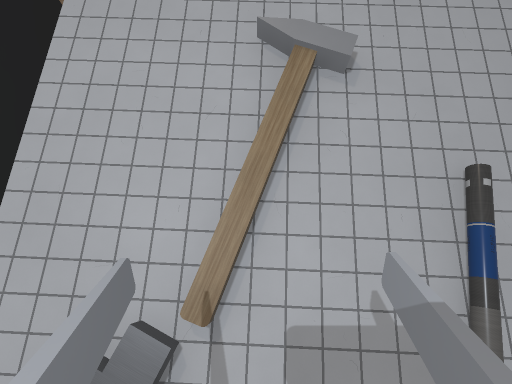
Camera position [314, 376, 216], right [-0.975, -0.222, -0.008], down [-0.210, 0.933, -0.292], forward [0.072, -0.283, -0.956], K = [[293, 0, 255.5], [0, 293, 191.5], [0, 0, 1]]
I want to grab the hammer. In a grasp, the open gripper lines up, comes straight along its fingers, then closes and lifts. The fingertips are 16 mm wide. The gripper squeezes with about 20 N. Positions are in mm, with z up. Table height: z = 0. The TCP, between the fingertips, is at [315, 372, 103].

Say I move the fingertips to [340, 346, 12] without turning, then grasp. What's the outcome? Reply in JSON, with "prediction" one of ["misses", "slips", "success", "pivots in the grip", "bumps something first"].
{"prediction": "pivots in the grip"}

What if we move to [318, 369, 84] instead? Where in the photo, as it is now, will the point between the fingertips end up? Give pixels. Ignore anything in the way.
[253, 262]

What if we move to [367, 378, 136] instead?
[67, 244]

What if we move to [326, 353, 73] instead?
[244, 228]

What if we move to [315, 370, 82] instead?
[259, 265]

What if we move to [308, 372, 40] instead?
[271, 277]

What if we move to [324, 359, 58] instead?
[248, 243]

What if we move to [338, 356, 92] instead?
[214, 219]

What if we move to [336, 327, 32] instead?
[242, 196]
